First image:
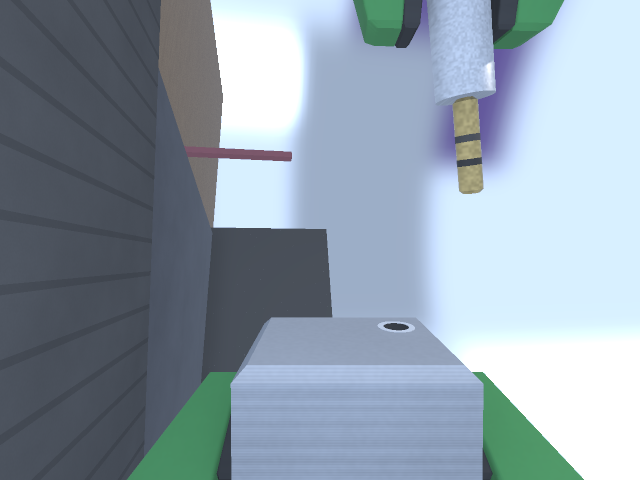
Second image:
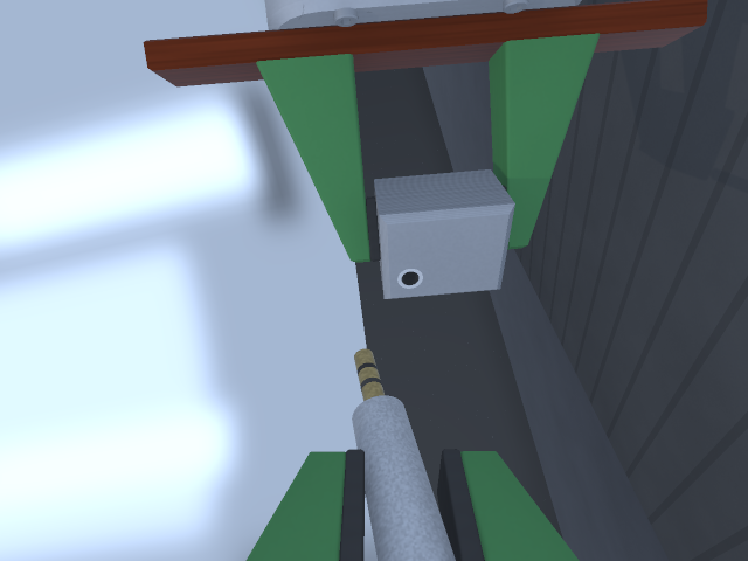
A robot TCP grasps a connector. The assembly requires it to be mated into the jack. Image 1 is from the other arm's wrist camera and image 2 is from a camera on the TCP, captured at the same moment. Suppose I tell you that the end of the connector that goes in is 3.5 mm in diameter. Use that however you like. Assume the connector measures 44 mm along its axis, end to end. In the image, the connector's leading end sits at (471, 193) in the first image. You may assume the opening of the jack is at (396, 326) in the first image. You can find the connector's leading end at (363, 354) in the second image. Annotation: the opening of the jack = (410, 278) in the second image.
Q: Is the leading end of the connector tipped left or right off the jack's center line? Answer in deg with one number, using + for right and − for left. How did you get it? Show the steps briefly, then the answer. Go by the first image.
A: Leading end at (471, 193)
20 mm back along its center line: (461, 55)
If it were straight, that would be at (473, 61)
The difference has a component of 13.6 px left
At about 7.38 px/mm, that's 13.6 / 7.38 = 1.8 mm
Its tail end leans asin(1.8 / 20) = 5° that way, so its leading end points right
So: +5
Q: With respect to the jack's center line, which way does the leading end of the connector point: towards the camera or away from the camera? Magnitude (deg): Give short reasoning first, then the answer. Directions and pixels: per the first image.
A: If it were straight, the connector would be seen about 95° from end-on
It's seen about 85° from end-on
Its tail end leans 95 - 85 = 10° towards the camera, so its leading end points away from the camera
So: Away, 10 degrees
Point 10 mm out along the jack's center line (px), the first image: (396, 262)
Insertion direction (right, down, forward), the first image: [0.00, 1.00, 0.03]
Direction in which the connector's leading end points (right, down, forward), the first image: [0.14, 0.98, 0.16]
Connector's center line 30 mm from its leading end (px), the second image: (406, 522)
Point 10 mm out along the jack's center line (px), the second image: (416, 309)
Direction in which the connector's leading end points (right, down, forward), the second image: [-0.19, -0.49, 0.85]
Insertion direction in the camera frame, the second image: [-0.06, -0.61, 0.79]
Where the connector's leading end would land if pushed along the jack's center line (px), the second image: (359, 282)
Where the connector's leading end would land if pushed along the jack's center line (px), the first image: (469, 327)
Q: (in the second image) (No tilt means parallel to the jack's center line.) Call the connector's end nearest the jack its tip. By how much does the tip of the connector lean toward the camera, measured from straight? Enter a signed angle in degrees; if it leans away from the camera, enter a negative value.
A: -7°
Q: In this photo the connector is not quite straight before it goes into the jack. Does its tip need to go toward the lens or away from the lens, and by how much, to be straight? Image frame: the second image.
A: Toward the lens, 7°
